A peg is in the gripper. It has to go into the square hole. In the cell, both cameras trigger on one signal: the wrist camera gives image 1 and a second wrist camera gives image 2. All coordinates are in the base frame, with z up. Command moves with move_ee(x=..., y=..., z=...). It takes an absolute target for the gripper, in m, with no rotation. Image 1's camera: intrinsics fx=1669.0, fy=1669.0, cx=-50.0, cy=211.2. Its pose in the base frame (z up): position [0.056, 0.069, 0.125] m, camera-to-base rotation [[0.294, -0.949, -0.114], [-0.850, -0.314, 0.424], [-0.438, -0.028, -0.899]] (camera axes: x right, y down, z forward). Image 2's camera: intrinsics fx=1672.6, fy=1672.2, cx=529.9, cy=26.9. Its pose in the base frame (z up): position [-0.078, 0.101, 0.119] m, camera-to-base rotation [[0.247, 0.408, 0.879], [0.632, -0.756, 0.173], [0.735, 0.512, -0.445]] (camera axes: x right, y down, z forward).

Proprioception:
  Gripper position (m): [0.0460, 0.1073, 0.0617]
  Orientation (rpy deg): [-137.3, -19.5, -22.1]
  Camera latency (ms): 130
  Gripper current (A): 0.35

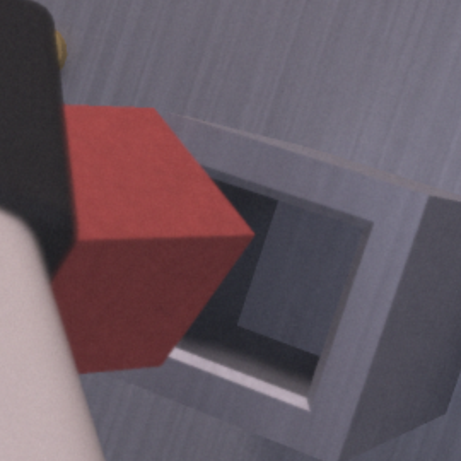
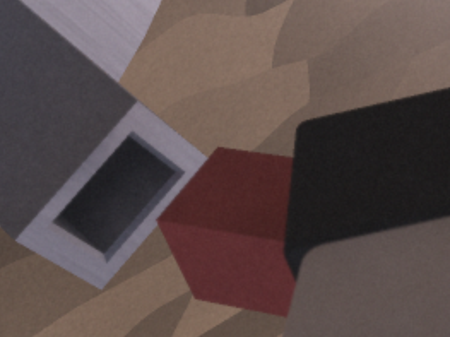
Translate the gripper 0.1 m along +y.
move_ee(x=0.0460, y=0.2073, z=0.0617)
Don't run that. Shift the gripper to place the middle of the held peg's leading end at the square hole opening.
move_ee(x=0.0445, y=0.1041, z=0.0546)
